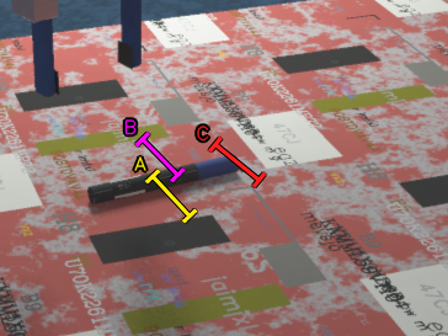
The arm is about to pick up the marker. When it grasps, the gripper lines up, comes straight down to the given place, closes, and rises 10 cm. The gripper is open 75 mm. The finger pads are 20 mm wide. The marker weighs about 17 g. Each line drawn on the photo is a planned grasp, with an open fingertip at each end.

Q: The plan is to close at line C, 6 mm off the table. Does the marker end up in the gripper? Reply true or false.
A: true
